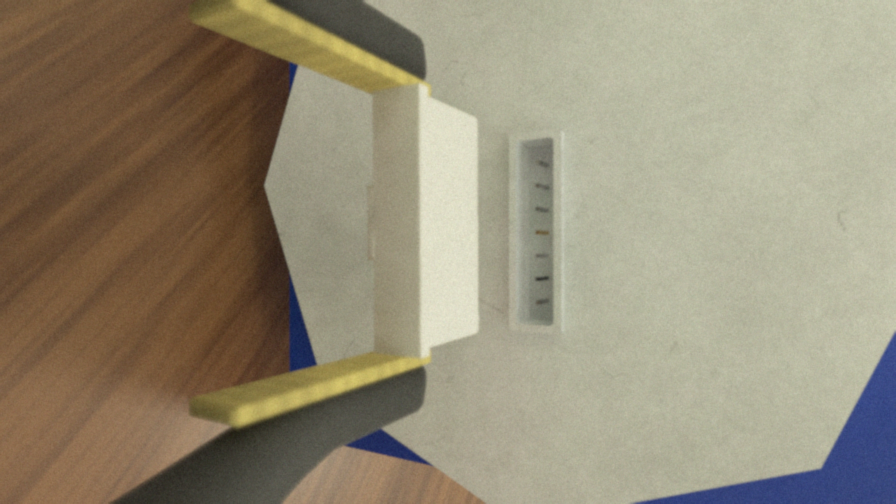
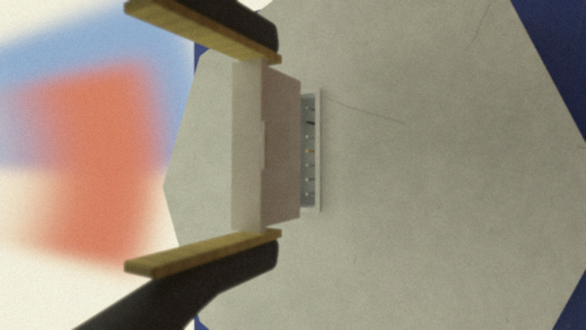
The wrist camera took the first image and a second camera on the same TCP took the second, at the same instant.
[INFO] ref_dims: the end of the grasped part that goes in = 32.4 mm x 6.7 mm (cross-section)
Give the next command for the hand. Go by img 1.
Shift the grasped part 5.4 mm to the near side. Then push it straight in.

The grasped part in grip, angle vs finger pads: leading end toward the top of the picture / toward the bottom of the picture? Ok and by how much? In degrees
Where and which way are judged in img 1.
up, 1 degree

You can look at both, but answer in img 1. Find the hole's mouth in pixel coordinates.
(534, 232)

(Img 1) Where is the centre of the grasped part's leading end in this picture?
(459, 225)

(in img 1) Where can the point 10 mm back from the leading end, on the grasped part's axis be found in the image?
(423, 223)

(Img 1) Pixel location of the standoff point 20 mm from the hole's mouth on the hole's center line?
(483, 227)

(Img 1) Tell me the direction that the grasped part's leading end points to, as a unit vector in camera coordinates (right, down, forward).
[0.49, -0.01, 0.87]

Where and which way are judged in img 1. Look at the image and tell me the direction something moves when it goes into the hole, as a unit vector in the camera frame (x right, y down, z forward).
[0.49, 0.00, 0.87]

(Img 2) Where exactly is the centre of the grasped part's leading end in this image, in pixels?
(288, 149)

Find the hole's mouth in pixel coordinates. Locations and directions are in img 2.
(304, 150)

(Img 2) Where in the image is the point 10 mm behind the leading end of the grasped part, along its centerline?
(264, 147)

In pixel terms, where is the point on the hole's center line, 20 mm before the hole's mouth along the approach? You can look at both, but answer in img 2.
(264, 147)

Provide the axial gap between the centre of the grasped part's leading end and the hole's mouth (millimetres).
17.7 mm

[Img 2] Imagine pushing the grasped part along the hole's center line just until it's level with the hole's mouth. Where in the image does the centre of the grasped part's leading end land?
(321, 152)

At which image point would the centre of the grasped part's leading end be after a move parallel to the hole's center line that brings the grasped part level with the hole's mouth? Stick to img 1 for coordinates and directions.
(506, 230)
